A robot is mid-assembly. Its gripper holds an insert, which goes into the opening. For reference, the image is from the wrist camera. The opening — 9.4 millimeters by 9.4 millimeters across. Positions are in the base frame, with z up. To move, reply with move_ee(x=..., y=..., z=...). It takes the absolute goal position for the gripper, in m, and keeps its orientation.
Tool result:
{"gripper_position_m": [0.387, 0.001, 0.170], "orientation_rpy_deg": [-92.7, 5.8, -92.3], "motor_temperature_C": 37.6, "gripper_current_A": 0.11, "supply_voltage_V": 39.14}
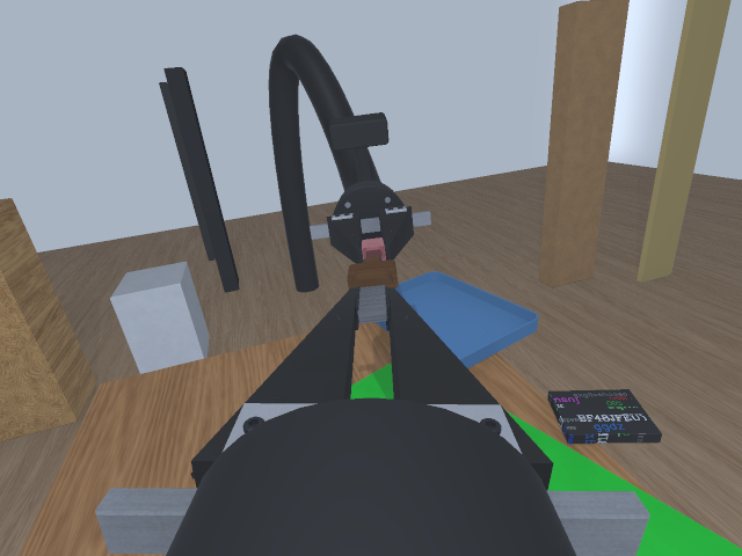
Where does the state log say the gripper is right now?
[0.387, 0.001, 0.170]
